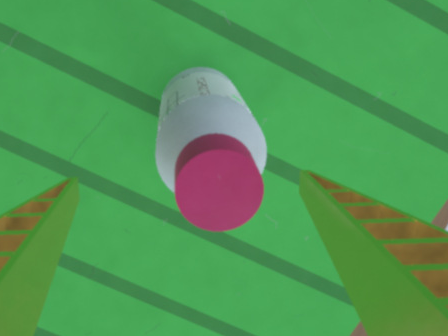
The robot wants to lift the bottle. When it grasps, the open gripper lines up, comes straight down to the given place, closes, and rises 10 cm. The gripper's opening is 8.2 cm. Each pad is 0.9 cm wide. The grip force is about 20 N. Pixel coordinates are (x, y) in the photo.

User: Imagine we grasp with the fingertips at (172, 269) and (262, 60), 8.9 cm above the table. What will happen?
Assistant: It's held firmly, and lifts cleanly.
